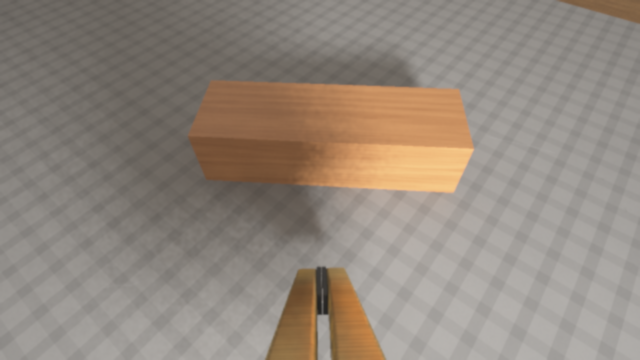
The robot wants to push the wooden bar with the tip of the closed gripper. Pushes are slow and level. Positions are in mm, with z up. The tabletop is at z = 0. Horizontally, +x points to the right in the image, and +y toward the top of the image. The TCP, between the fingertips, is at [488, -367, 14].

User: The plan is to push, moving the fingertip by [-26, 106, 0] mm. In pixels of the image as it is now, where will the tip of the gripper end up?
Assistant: [273, 93]

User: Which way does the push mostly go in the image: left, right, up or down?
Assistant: up

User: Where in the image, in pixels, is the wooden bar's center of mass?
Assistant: [329, 135]

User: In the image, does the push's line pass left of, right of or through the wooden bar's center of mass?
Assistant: Left of it

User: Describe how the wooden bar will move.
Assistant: It slides, and turns clockwise by about 40° (seen from above).
